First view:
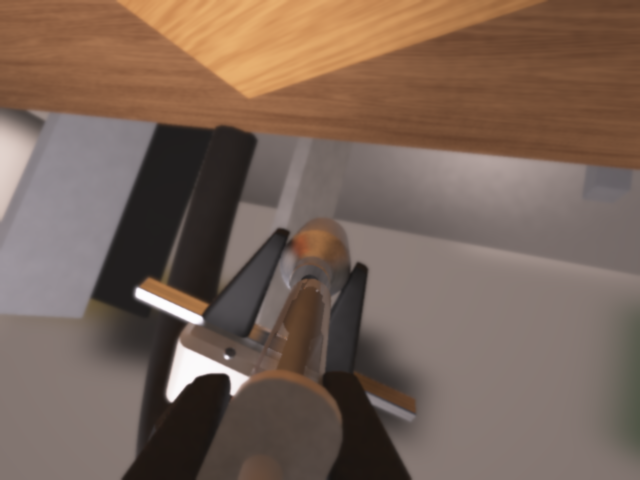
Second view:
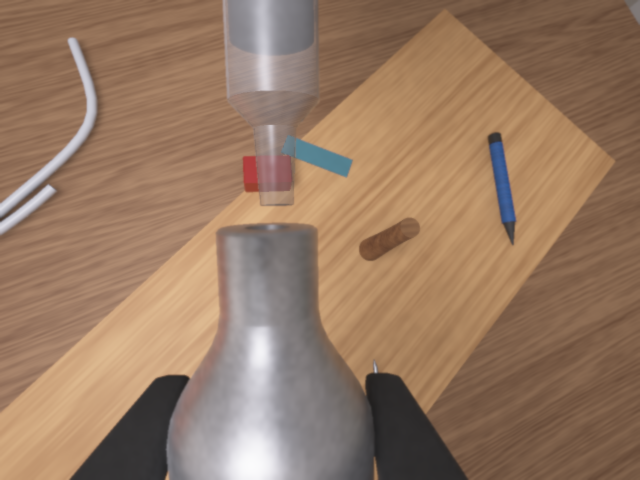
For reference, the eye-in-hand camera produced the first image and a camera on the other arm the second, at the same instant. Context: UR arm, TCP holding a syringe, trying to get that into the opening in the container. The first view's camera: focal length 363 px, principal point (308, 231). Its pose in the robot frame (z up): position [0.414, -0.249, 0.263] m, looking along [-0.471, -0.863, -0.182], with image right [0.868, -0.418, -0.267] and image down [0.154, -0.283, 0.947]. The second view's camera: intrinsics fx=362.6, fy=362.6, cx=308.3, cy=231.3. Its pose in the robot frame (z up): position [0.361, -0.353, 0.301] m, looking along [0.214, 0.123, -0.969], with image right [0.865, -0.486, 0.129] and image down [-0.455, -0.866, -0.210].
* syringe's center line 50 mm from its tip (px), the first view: (287, 382)
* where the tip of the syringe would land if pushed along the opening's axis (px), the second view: (277, 226)
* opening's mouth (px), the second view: (267, 227)
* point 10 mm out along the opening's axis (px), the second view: (264, 142)
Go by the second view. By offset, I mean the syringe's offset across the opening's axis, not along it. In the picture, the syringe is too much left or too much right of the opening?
Too much right
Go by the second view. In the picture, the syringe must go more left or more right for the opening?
More left
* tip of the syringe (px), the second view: (277, 205)
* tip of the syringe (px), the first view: (313, 285)
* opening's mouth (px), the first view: (309, 283)
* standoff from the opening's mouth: 2.6 mm
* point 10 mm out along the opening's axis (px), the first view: (306, 294)
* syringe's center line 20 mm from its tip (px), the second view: (271, 30)
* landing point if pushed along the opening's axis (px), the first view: (314, 283)
